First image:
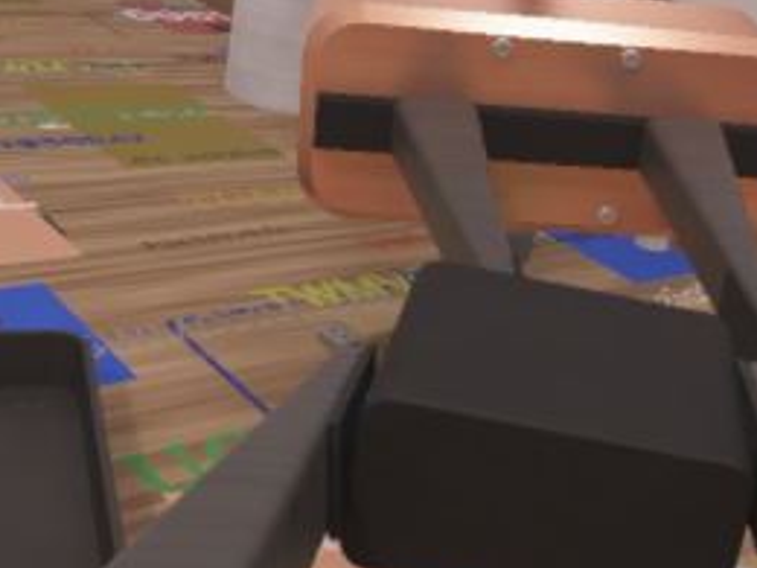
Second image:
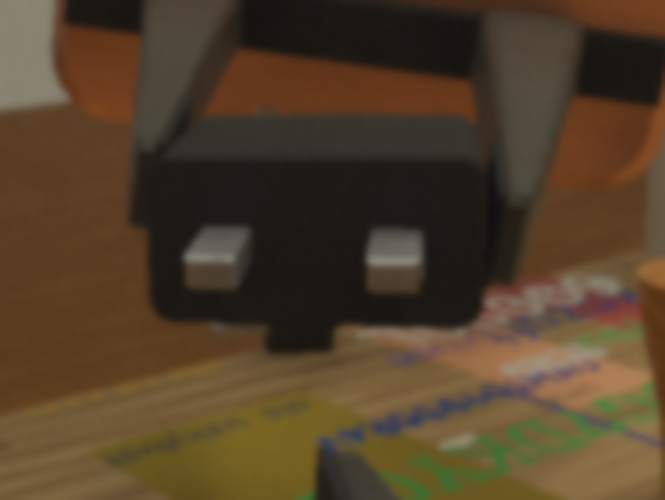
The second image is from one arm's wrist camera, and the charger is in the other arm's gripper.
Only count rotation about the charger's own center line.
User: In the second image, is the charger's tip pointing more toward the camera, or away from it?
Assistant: toward
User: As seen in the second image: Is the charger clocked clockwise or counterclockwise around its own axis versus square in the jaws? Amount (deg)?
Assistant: 8.9 deg counterclockwise
